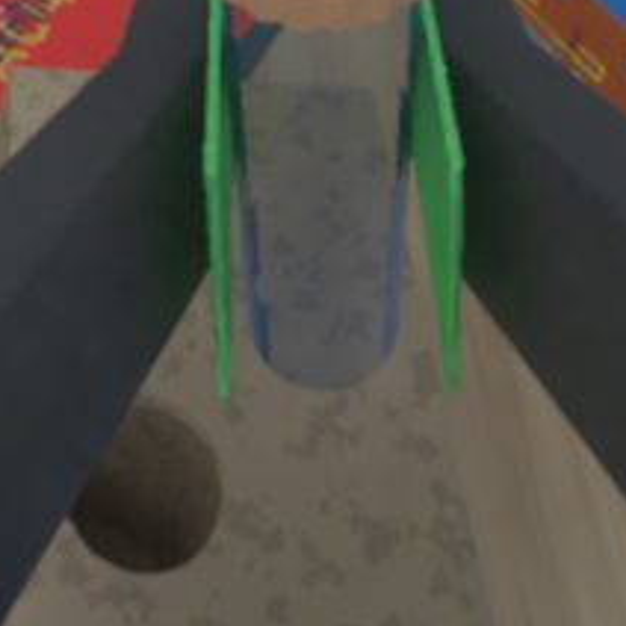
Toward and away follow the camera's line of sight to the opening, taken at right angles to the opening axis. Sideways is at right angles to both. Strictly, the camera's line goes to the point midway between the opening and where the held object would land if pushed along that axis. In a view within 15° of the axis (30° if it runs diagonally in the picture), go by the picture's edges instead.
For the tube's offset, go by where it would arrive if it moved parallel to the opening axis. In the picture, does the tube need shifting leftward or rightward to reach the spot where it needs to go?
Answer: It needs shifting leftward.
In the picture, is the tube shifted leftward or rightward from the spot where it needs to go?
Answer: It's shifted rightward.
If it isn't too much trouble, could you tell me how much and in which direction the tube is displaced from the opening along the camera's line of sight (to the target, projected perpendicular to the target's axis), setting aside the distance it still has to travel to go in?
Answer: 10 mm away from the camera
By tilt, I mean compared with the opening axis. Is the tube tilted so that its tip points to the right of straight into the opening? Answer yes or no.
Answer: yes
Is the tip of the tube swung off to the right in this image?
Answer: Yes.
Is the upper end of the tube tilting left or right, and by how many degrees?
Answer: Left, 12 degrees
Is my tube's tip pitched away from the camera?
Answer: Yes.
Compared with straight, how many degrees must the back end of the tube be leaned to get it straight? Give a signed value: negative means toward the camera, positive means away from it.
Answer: +13°
